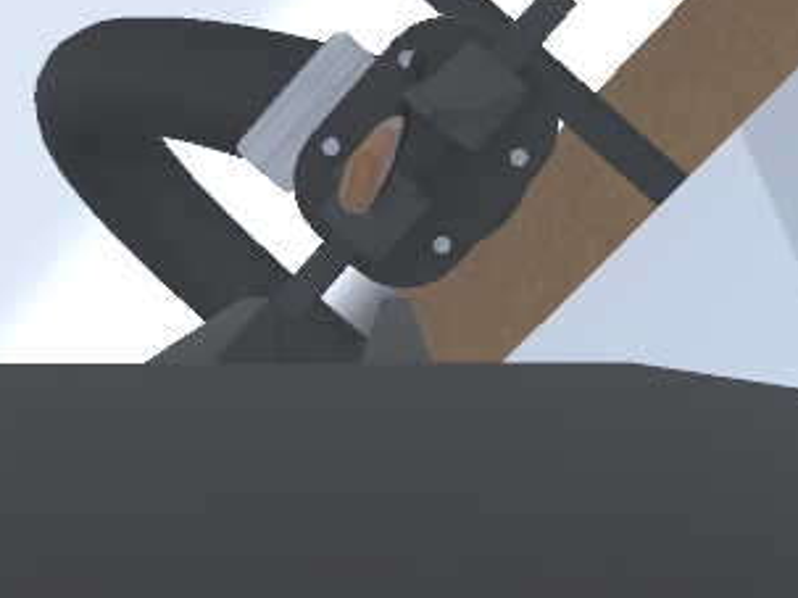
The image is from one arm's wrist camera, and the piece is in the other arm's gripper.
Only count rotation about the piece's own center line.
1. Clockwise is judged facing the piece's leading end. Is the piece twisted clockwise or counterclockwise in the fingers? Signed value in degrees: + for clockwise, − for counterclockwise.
-25.1
